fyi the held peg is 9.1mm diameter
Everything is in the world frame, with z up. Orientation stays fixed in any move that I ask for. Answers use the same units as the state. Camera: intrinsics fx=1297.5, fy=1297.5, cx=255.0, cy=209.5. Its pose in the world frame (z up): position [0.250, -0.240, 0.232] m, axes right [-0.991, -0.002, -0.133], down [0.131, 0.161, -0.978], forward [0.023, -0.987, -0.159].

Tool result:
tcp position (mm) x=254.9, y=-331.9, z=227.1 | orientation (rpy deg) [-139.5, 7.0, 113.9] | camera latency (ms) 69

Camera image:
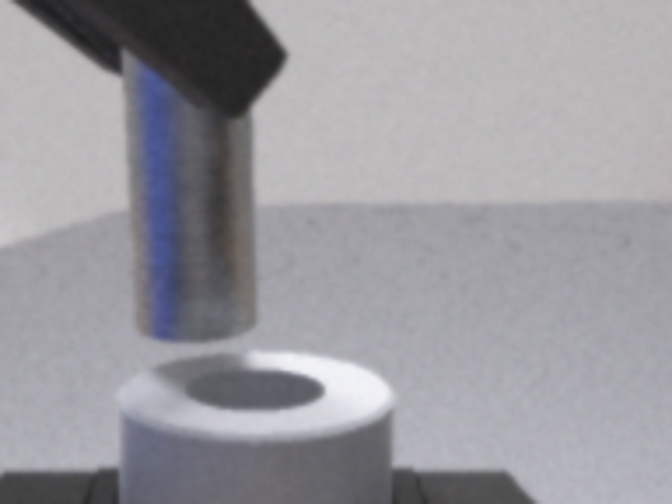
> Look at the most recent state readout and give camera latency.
69 ms
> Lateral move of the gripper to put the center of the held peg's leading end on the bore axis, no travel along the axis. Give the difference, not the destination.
x=-4.3, y=7.2, z=-0.6
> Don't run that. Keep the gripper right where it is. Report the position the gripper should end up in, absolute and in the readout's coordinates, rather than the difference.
x=254.9, y=-331.9, z=227.1
